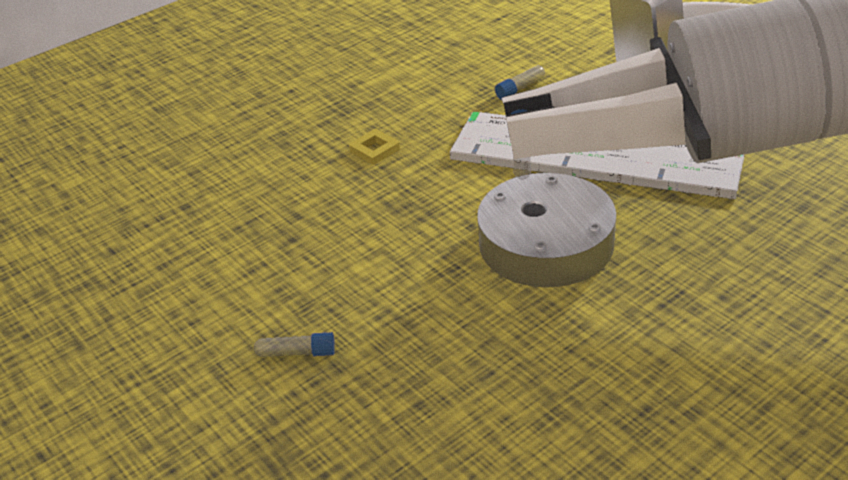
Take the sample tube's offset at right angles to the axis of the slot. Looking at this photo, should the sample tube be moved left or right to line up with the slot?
It should be moved right.

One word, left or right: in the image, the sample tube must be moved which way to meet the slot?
right

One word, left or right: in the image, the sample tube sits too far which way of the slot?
left

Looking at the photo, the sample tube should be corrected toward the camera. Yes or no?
Yes

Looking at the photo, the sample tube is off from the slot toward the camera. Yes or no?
No
